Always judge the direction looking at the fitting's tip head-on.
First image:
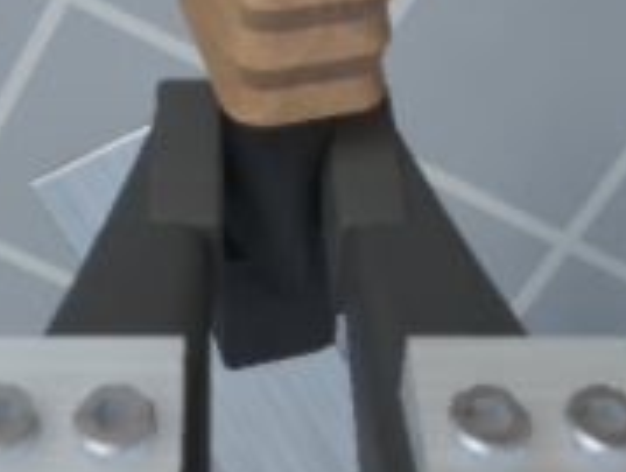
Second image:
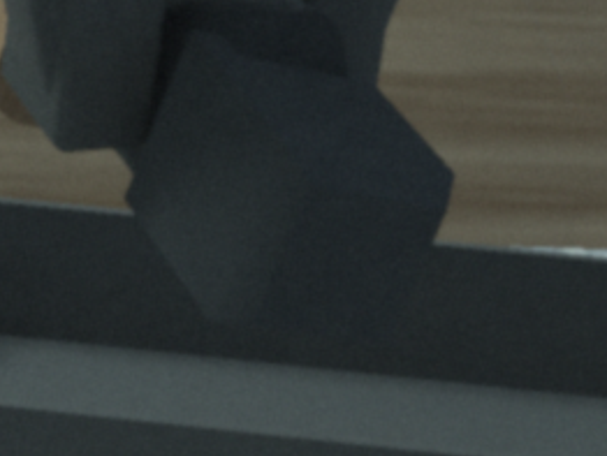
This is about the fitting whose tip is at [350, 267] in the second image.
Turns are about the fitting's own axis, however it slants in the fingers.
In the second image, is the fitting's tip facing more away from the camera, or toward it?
Toward

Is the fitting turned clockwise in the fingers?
Yes

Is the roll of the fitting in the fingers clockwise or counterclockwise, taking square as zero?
Clockwise
